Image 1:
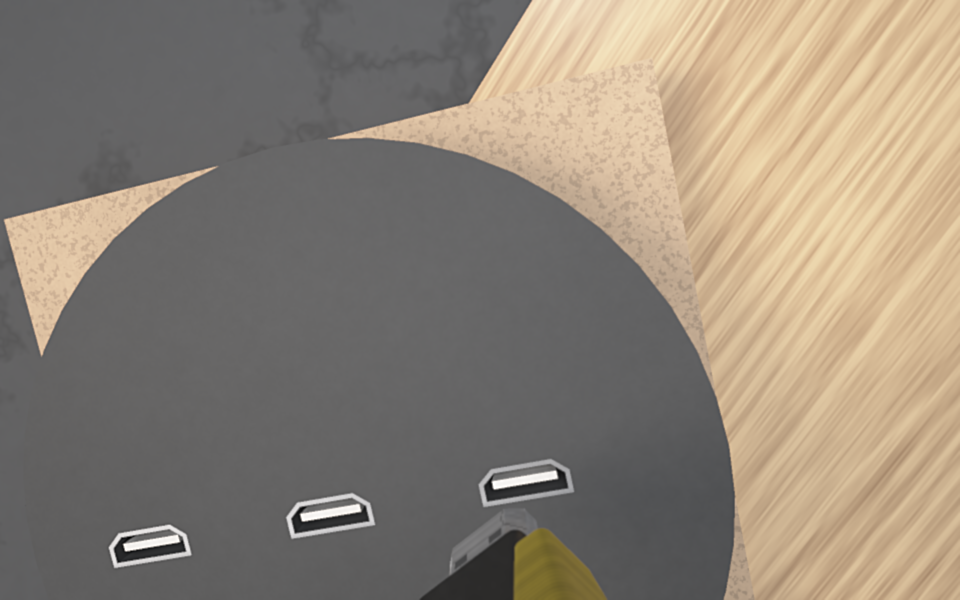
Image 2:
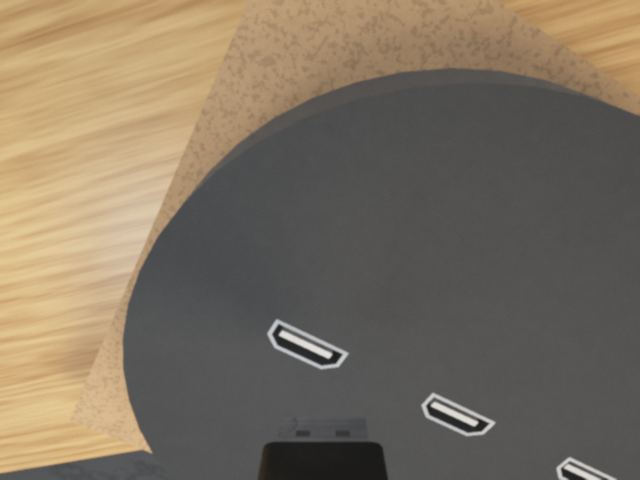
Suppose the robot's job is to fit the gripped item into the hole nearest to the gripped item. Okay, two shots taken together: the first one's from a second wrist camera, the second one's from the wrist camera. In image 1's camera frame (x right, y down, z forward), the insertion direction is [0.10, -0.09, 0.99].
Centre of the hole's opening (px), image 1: (524, 481)
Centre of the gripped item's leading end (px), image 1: (488, 537)
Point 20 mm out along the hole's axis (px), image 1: (521, 542)
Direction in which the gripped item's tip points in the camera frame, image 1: [0.00, -0.27, 0.96]
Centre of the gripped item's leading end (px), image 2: (322, 428)
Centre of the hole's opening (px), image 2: (305, 347)
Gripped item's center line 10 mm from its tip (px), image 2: (322, 472)
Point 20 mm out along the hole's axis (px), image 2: (295, 429)
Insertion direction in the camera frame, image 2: [0.05, -0.46, 0.89]
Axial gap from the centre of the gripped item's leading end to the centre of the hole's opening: 17 mm
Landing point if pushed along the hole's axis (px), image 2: (327, 357)
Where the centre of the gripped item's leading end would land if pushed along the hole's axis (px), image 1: (496, 486)
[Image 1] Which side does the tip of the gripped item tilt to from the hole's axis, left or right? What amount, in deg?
6° left
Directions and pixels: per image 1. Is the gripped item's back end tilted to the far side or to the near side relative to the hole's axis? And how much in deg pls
10° to the far side
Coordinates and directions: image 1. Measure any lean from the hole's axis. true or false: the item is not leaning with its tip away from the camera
true
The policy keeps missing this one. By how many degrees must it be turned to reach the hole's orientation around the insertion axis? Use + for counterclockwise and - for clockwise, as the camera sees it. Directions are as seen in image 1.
-29°
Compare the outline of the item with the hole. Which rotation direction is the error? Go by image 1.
Counterclockwise
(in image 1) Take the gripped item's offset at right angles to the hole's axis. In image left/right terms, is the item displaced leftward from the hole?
Yes
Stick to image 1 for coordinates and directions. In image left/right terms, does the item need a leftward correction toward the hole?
No
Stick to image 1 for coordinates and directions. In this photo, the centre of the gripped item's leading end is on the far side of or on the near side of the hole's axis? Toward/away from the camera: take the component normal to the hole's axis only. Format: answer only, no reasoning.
Far side
